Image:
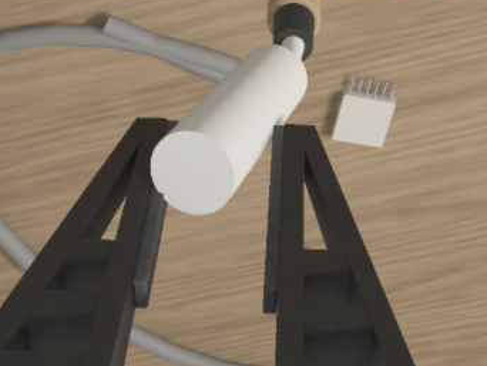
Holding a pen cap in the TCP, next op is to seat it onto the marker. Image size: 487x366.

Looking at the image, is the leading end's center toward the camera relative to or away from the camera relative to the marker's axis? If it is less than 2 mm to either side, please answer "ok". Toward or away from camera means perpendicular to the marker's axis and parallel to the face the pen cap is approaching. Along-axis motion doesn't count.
ok

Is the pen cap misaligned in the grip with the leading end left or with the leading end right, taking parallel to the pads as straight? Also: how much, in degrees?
Right, 15°

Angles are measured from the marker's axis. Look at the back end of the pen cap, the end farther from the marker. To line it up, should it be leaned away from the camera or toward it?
Away

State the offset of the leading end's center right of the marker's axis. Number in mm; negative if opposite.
-3

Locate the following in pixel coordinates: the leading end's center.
[274, 76]

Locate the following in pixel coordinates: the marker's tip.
[292, 63]

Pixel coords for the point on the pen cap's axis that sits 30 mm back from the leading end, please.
[206, 156]

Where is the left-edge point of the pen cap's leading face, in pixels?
[241, 71]

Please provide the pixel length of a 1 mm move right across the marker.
6.2

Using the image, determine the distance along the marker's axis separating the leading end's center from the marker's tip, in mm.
4 mm

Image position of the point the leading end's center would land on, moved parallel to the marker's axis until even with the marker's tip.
[275, 65]

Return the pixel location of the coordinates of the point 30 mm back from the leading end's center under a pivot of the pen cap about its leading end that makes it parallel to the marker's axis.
[266, 199]
